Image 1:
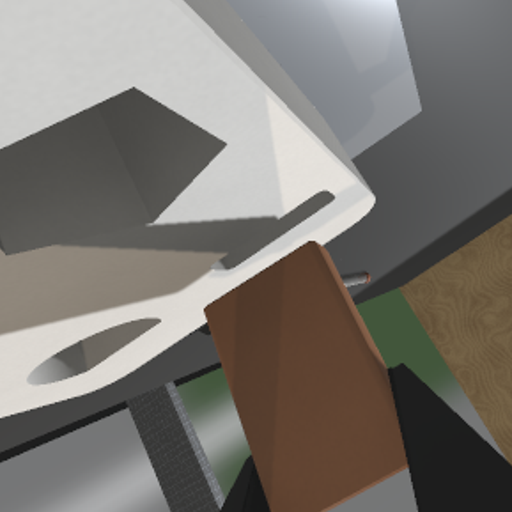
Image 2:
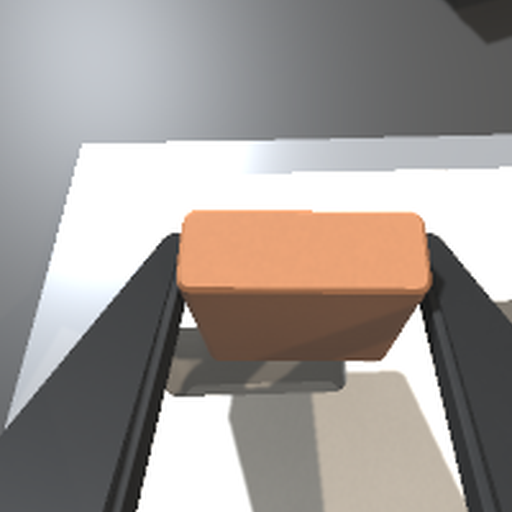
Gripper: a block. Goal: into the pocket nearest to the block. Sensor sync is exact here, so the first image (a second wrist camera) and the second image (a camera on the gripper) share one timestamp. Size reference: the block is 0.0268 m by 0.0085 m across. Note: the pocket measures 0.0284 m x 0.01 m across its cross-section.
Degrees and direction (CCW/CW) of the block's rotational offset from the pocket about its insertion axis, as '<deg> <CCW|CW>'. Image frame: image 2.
2 CW
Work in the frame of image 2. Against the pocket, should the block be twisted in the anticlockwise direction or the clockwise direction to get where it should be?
anticlockwise
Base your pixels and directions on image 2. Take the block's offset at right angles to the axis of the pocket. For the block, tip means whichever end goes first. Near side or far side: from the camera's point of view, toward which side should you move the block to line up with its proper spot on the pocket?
Near side
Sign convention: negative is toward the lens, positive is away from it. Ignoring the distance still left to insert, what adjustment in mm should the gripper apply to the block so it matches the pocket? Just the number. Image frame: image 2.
-0.9
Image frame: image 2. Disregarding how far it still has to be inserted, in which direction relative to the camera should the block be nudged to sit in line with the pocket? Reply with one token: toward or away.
toward
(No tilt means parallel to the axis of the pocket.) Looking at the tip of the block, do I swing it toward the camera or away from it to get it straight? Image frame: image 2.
Toward
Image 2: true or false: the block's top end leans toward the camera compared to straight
true
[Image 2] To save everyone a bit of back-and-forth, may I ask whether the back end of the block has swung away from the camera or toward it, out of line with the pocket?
Toward
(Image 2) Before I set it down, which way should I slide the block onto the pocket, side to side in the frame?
Left
